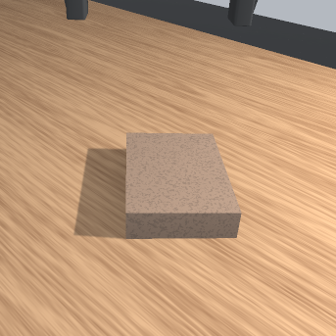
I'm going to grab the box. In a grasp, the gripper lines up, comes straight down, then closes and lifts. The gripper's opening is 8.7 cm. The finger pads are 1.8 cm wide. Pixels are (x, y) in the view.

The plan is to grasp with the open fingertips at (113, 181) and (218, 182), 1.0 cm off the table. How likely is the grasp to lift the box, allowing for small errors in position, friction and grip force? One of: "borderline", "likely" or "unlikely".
unlikely
